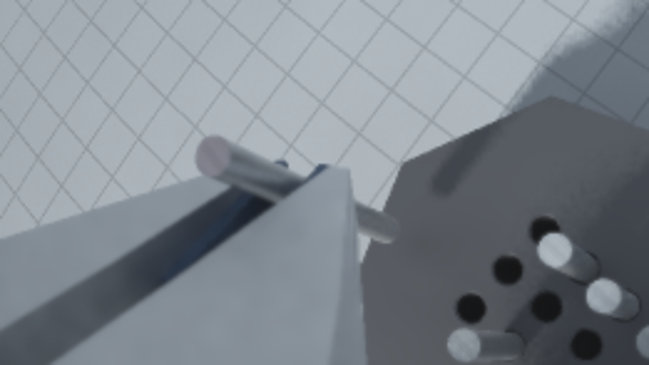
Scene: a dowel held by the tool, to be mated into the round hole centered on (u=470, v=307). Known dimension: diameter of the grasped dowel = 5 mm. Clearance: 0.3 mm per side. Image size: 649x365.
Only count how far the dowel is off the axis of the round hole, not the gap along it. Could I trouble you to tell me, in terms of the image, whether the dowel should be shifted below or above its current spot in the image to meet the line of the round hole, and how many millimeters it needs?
Below, 9.4 mm
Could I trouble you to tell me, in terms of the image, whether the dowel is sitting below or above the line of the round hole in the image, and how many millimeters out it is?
Above, 9.4 mm
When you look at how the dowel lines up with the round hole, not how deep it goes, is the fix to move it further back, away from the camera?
No
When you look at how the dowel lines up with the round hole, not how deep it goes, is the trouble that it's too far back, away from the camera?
Yes
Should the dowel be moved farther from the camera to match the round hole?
No
